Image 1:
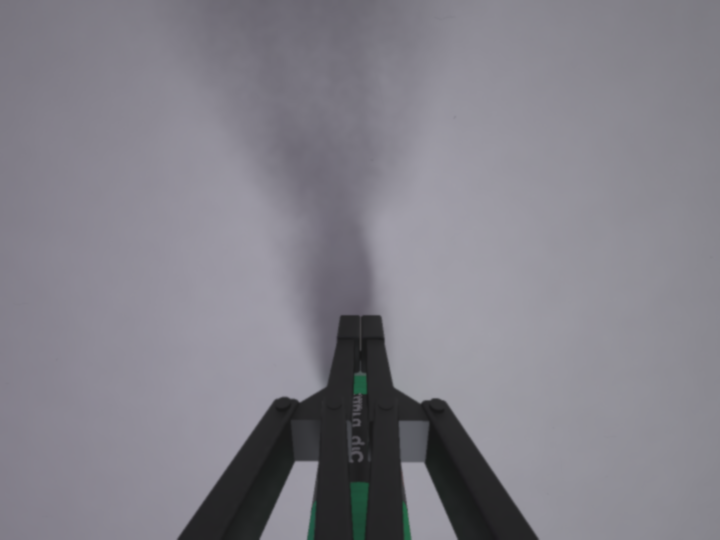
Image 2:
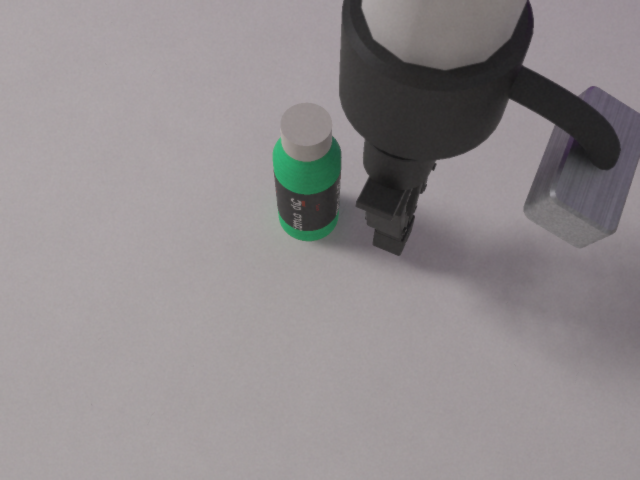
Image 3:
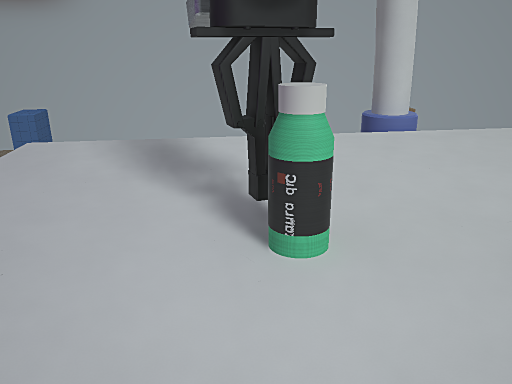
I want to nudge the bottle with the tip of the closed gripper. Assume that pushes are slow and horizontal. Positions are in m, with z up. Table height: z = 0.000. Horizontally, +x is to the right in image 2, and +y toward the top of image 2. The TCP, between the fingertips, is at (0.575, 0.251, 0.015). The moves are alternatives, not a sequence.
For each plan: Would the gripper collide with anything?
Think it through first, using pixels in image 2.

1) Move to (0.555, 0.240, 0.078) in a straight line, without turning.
Path of the gripper's tip: (392, 237) to (367, 204)
Height above the table: 0.015 m to 0.078 m
Nothing is in the way.
Answer: No.

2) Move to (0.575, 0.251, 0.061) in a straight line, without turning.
Path of the gripper's tip: (392, 237) to (399, 201)
Height above the table: 0.015 m to 0.061 m
Nothing is in the way.
Answer: No.
